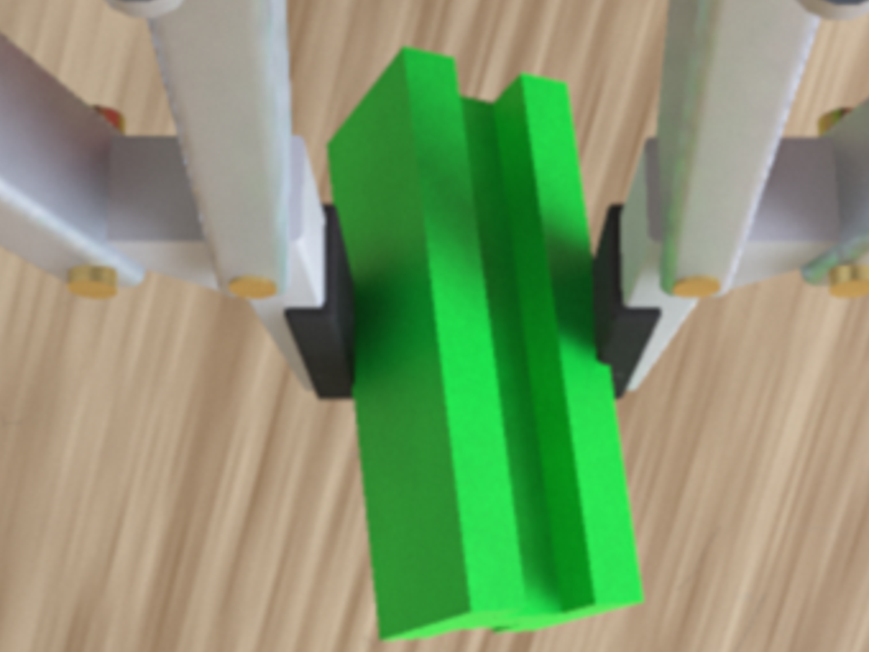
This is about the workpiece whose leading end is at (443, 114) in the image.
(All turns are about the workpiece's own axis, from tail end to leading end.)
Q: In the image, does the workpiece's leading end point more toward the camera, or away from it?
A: Away
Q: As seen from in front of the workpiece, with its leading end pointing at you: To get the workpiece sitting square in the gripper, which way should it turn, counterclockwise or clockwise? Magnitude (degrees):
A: Clockwise, 29°
